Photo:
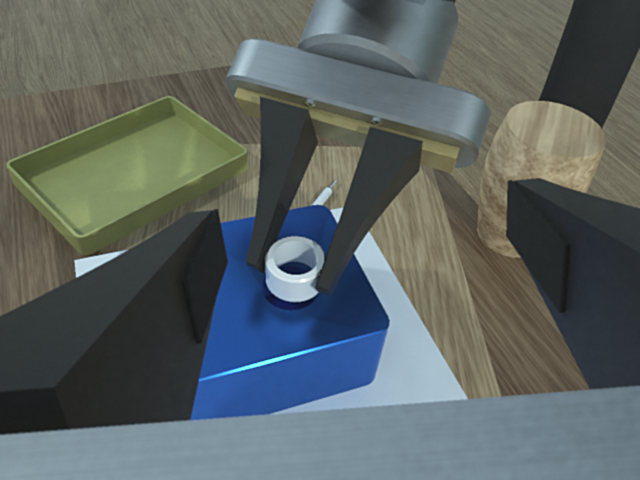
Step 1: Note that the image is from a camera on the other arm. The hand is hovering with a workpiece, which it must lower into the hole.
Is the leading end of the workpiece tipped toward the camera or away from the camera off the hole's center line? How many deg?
away, 3 degrees
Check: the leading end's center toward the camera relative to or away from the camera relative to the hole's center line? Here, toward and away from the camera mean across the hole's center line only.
toward
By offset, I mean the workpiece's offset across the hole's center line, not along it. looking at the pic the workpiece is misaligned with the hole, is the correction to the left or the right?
to the left
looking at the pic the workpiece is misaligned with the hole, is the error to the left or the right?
to the right
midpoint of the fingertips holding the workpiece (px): (288, 280)
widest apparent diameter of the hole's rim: 57 px
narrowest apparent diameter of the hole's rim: 44 px
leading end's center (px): (294, 278)
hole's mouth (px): (290, 287)
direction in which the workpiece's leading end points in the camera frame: [-0.05, 0.68, 0.74]
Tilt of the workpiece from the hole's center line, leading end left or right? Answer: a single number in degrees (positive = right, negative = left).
1
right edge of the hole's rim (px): (318, 289)
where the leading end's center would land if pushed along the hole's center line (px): (293, 290)
